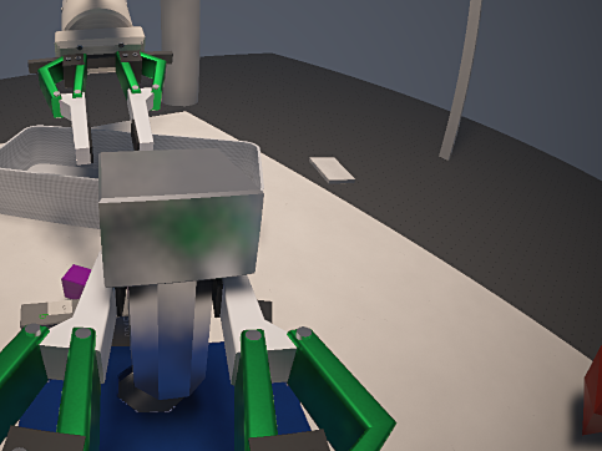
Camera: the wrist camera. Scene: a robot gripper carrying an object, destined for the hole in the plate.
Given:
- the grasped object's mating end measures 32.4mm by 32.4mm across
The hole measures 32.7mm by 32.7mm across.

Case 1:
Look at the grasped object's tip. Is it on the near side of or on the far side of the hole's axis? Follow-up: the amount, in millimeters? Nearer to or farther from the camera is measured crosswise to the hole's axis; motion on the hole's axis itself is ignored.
Near side, 1 mm
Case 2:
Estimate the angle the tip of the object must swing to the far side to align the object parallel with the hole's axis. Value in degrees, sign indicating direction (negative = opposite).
0
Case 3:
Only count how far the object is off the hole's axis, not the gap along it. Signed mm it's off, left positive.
-7 mm
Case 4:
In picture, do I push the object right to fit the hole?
No
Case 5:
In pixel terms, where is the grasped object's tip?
[167, 372]
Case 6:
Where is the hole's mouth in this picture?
[152, 385]
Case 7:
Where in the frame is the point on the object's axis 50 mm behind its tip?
[168, 288]
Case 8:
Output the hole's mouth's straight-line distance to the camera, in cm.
20.0 cm
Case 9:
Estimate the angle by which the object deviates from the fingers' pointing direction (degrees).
90°
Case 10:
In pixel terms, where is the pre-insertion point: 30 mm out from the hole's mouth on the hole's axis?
[151, 342]
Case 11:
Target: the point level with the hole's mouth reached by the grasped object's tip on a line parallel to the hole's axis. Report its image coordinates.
[167, 386]
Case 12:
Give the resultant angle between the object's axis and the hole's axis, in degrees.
0°
